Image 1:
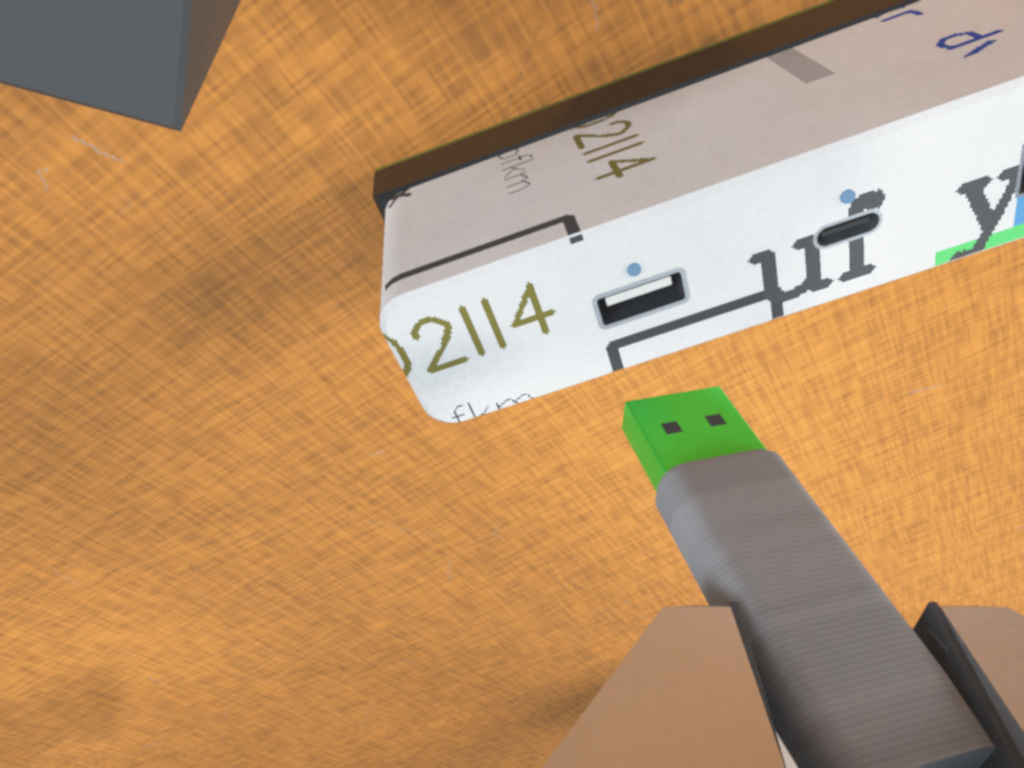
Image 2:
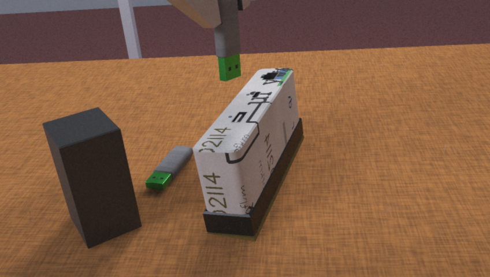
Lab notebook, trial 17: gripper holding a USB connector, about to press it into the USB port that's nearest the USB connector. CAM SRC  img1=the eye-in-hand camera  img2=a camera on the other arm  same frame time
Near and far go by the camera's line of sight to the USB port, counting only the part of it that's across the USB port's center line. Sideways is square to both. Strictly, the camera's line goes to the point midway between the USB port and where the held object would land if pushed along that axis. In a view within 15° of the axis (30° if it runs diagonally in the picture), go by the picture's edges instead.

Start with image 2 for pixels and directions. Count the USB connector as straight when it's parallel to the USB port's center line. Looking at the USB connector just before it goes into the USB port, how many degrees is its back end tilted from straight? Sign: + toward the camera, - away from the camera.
-5°

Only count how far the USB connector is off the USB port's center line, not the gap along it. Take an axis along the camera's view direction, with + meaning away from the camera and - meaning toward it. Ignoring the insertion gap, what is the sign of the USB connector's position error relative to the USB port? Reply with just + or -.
-

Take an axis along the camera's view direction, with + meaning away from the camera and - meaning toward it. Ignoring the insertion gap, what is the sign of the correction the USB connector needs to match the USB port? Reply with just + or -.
+

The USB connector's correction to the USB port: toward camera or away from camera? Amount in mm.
Away from camera, 2.3 mm.

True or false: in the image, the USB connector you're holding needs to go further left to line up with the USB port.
False

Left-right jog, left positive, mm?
-1.0 mm

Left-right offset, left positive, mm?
1.0 mm

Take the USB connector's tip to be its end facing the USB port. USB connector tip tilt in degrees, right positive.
-5

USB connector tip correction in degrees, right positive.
5

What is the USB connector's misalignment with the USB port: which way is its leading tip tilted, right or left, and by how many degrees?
Left, 5 degrees
